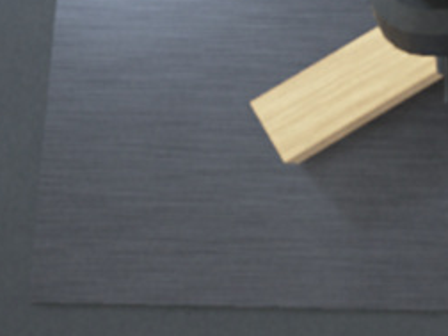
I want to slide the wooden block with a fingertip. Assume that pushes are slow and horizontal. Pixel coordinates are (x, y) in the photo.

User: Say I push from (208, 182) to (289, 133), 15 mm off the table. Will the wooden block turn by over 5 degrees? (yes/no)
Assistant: no
